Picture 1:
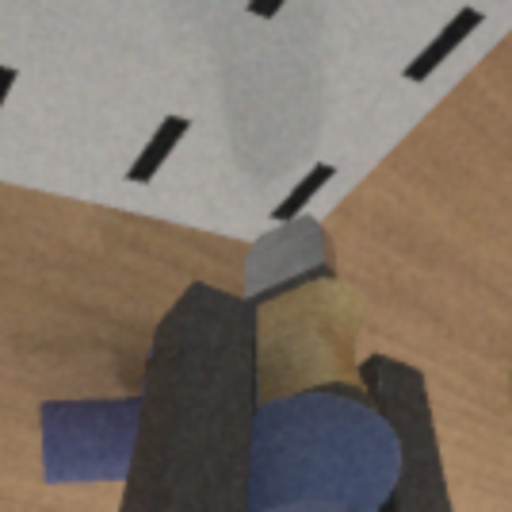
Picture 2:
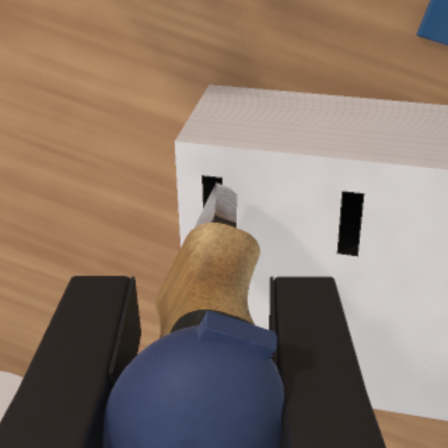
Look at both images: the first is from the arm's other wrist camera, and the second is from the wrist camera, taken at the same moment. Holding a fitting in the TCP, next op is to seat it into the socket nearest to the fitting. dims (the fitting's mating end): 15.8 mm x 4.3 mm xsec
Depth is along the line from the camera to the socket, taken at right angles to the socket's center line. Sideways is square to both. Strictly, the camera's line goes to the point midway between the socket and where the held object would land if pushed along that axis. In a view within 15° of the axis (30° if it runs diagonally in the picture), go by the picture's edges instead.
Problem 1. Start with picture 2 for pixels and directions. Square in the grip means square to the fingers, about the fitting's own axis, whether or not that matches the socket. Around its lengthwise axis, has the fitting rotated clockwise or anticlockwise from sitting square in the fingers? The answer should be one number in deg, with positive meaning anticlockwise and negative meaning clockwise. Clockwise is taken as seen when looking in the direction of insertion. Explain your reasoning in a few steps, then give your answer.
Across its tip, its midline runs from [206, 202] to [219, 207]
Square in the fingers, that would run from [205, 205] to [220, 205]
So it's rolled about 24° clockwise
So: -24
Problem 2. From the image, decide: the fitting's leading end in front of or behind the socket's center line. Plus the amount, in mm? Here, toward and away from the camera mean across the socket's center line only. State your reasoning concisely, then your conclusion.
Picture 2: tip at [212, 205], socket at [213, 208]
Picture 1: tip at [287, 229], socket at [302, 193]
Let g be the gap along the axis, d the offset away from picture 2's camera, and s the offset to the right in picture 2
s ≈ -0.3 mm
In picture 2 it looks -0.5 mm out along the axis: 0.62 g + 0.78 d = -0.5
In picture 1 it looks 5.5 mm out along the axis: 0.78 g - 0.28 d - 0.56 s = 5.5
Solving: g = 5.1 mm, d = -4.7 mm
So: In front, 4.7 mm
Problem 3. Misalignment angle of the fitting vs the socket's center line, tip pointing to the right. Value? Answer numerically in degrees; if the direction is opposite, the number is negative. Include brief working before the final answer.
Tip at [212, 205]
50 mm back along its center line: [192, 432]
If it were straight, that would be at [121, 419]
The difference has a component of 70.5 px to the right
At about 7.44 px/mm, that's 70.5 / 7.44 = 9.5 mm
Its tail end leans asin(9.5 / 50) = 11° that way, so its tip points to the left
So: -11
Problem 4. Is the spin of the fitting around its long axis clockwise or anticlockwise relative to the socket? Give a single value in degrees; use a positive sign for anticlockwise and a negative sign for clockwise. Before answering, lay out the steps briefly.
Across its tip, its midline runs from [206, 202] to [219, 207]
Matched to the socket, that would run from [205, 205] to [220, 205]
So it's rolled about 24° clockwise
So: -24
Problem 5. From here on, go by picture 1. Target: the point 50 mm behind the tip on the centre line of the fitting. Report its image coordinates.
[298, 483]
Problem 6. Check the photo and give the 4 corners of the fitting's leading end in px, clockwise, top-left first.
[257, 236], [308, 212], [317, 221], [266, 246]
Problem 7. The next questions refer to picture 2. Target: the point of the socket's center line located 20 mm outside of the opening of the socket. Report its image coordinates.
[186, 270]
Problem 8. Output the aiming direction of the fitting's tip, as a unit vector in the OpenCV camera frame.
[0.00, -0.49, 0.87]
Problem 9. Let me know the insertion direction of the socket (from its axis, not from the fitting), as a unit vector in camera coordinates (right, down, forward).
[0.19, -0.45, 0.87]
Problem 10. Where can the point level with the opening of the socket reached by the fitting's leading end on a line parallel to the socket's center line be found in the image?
[218, 191]
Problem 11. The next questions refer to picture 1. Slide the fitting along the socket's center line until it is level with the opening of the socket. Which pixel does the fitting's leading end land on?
[282, 206]
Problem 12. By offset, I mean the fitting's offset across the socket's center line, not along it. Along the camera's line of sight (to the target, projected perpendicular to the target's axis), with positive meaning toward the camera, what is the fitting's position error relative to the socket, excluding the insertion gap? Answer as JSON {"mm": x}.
{"mm": -2.4}
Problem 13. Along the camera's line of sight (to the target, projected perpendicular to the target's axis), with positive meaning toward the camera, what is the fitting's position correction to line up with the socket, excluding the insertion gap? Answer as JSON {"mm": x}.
{"mm": 2.4}
